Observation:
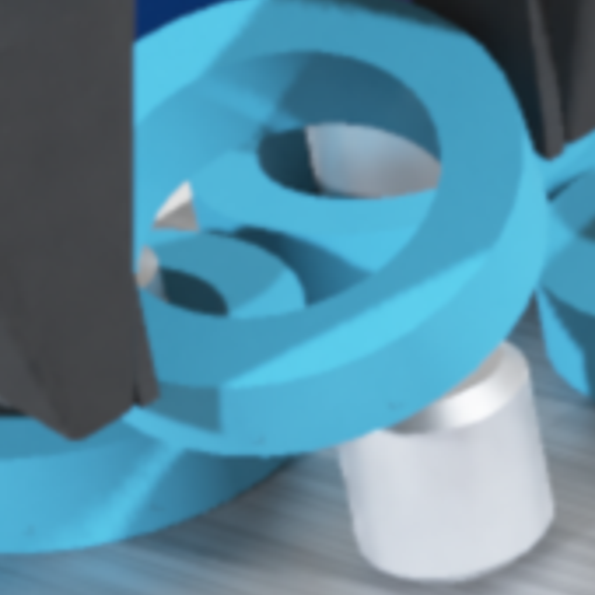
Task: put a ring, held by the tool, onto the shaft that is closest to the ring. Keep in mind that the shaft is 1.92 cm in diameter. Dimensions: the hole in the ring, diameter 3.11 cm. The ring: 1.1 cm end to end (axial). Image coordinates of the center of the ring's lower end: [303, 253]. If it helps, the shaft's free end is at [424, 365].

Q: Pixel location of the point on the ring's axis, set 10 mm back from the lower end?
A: [276, 190]

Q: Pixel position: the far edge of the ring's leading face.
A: [256, 77]

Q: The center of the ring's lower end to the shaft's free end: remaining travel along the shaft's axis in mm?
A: 17.1 mm

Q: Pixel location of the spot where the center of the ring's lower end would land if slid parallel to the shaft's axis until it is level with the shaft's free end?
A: [335, 406]

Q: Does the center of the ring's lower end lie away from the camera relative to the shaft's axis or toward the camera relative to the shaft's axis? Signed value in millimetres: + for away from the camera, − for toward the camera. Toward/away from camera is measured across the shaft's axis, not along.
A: -4.4

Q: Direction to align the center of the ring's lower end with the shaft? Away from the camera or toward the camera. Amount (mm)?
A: 4.4 mm away

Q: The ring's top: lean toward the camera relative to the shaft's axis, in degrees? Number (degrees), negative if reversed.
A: 23

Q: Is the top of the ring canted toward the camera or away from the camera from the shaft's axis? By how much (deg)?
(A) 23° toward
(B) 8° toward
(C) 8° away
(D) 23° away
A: A

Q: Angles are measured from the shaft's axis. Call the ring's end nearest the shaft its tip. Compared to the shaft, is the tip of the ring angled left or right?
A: Right.

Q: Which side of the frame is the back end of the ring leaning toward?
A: Left
